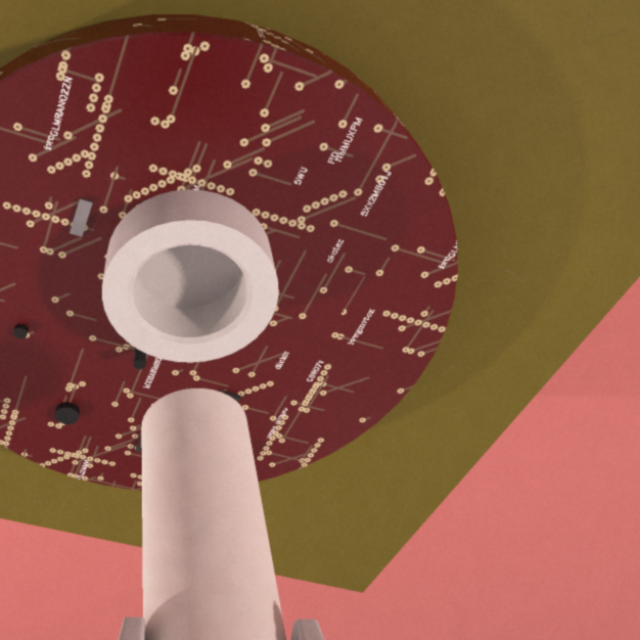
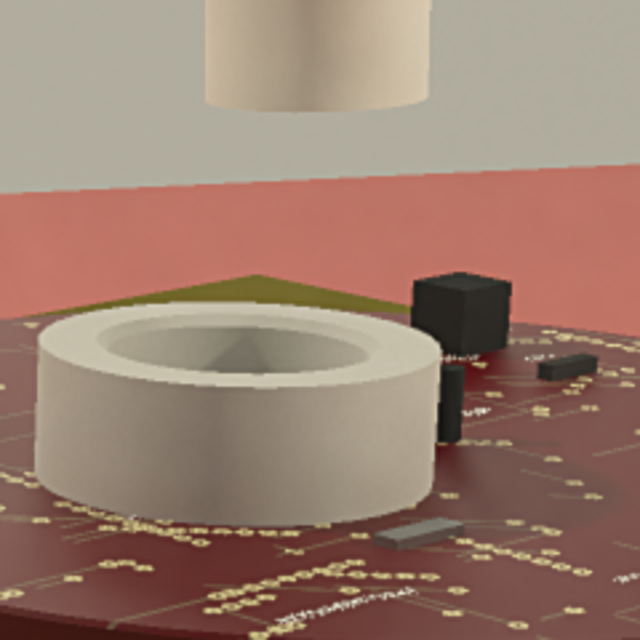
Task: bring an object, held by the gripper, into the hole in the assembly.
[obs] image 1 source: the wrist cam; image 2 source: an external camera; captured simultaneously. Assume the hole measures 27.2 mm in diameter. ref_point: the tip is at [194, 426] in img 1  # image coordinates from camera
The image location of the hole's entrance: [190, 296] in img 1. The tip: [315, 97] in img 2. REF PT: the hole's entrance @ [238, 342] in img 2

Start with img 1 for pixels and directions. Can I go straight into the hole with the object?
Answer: Not yet. Swing the object's back end 3° left, pivoting on its tip. Move the object 18.7 mm to the near side. Then slide it straight in.
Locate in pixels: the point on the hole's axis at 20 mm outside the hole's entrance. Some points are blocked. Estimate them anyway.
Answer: [192, 353]
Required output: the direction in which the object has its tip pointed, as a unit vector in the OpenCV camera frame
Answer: [-0.04, -0.54, 0.84]
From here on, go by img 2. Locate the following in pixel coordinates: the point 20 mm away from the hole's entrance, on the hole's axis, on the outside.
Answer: [247, 151]
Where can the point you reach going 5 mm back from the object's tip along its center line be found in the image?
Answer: [316, 50]
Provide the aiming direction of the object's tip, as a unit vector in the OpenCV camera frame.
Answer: [0.04, 0.96, 0.29]
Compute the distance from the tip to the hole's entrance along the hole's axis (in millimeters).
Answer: 23.0 mm
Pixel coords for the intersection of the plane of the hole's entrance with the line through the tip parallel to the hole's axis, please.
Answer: [303, 310]
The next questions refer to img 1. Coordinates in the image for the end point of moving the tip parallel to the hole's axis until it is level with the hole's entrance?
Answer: [192, 356]
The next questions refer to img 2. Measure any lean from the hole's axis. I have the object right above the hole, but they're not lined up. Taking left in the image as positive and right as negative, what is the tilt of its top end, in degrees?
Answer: 2°
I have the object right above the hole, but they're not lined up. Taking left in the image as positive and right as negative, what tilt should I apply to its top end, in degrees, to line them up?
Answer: -2°
